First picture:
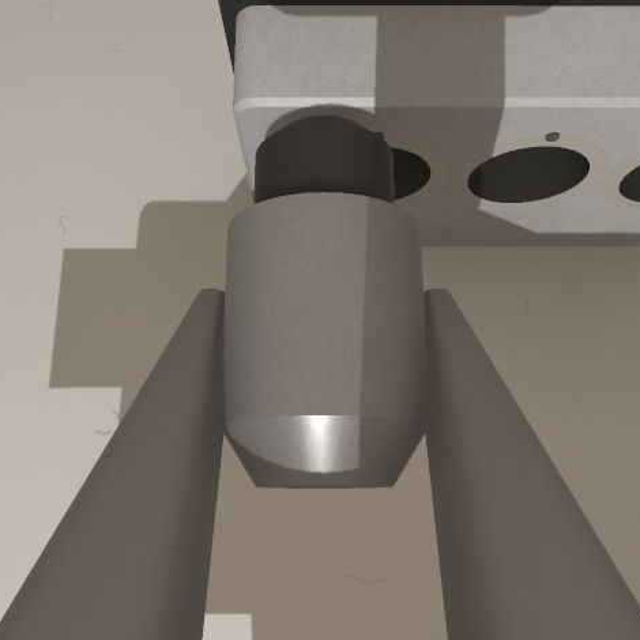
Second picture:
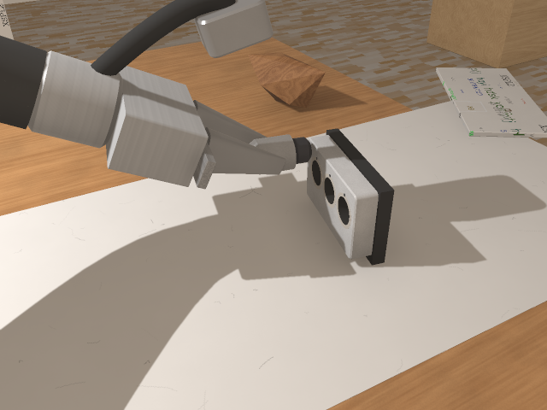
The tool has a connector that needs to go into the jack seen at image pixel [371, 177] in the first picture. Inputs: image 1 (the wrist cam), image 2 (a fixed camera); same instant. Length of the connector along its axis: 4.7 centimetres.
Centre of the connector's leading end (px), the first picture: [324, 142]
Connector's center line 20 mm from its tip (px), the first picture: [324, 279]
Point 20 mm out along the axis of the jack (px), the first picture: [374, 292]
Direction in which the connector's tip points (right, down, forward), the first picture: [0.00, -0.97, 0.25]
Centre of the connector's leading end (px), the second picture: [308, 149]
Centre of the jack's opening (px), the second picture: [316, 173]
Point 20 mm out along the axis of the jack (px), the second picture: [290, 177]
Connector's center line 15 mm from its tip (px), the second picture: [289, 152]
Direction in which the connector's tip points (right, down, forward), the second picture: [0.96, -0.17, 0.24]
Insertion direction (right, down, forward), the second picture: [0.96, -0.17, 0.24]
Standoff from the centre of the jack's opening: 3.7 mm
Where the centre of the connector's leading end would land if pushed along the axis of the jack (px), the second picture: [313, 148]
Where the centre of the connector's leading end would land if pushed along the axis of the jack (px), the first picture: [324, 119]
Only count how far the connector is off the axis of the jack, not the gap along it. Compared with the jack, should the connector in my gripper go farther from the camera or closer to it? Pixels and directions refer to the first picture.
It should go farther from the camera.
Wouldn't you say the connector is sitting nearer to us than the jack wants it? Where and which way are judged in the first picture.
Yes
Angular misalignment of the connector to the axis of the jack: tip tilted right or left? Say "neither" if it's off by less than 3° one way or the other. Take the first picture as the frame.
neither
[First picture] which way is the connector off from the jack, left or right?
left
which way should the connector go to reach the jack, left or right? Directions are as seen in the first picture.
right
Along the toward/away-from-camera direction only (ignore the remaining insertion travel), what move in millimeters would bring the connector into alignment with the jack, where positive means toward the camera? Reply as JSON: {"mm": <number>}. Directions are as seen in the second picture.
{"mm": -2.0}
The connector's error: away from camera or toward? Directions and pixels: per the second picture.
Toward the camera.
